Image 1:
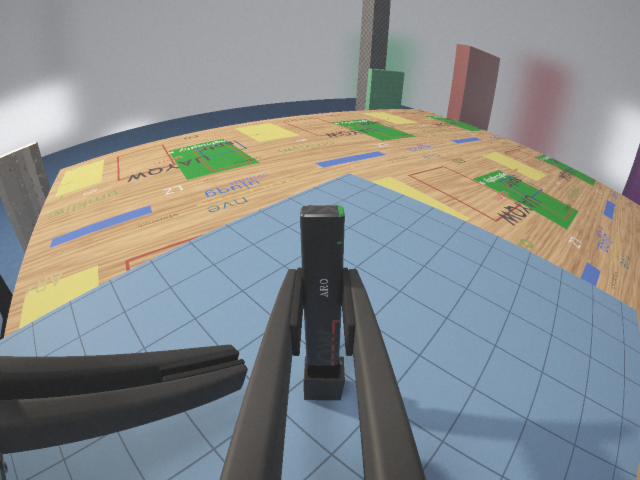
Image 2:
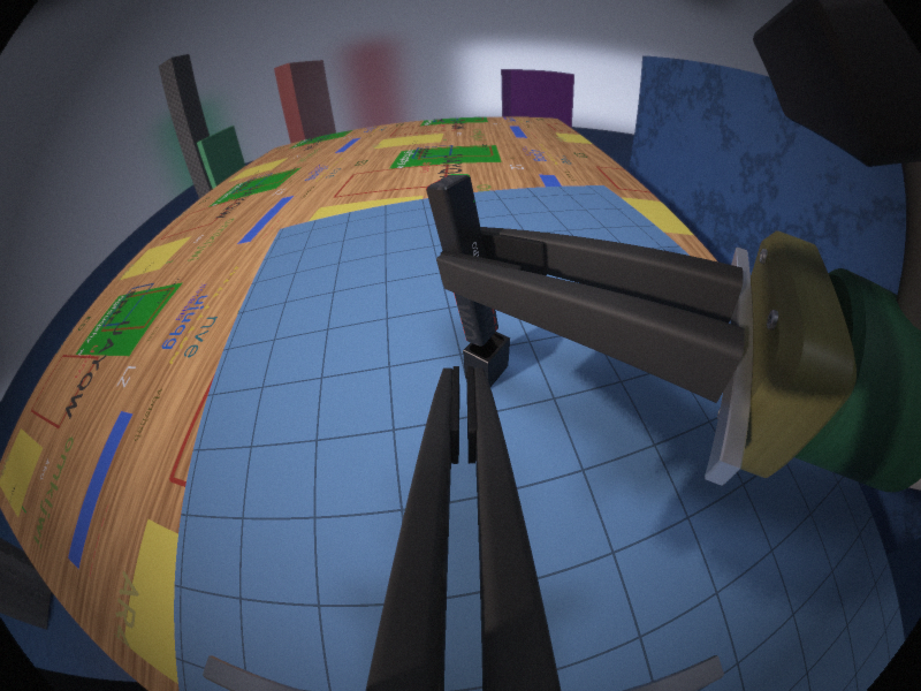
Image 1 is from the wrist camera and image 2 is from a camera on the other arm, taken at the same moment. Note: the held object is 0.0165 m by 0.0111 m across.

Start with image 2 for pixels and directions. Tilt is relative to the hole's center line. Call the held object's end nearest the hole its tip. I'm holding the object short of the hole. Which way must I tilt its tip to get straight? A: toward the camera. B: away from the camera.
B

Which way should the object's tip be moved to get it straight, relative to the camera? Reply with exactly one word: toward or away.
away

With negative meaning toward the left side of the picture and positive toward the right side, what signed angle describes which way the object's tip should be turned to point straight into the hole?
-8°

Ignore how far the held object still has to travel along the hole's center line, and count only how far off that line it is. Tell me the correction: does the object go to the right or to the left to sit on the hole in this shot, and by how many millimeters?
To the right, 2.2 millimeters

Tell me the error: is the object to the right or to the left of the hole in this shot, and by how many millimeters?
To the left, 2.2 millimeters

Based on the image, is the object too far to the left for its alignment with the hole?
Yes
